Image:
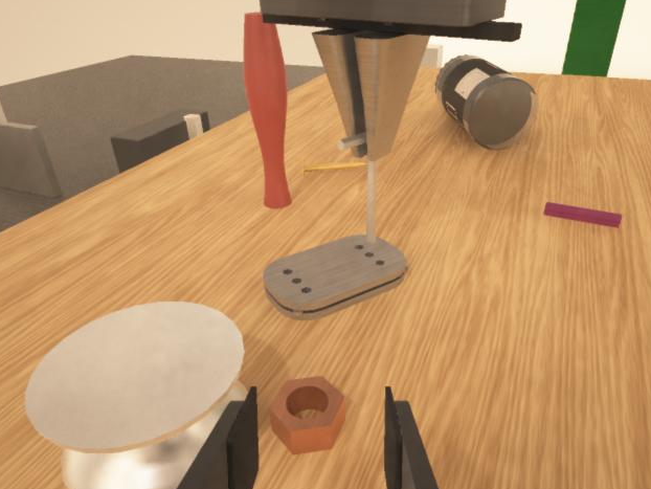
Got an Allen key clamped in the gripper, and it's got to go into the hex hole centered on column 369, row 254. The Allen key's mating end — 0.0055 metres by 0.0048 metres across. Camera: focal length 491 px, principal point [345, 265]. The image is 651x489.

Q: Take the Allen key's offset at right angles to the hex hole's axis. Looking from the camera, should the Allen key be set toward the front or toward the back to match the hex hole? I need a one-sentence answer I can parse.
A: It should be set toward the back.
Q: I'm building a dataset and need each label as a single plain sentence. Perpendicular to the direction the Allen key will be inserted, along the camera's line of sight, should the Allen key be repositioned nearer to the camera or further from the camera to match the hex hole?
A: It should be repositioned further from the camera.
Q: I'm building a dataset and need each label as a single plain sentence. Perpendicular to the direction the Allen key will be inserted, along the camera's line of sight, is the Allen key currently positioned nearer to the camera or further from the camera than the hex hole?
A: It is positioned nearer to the camera.
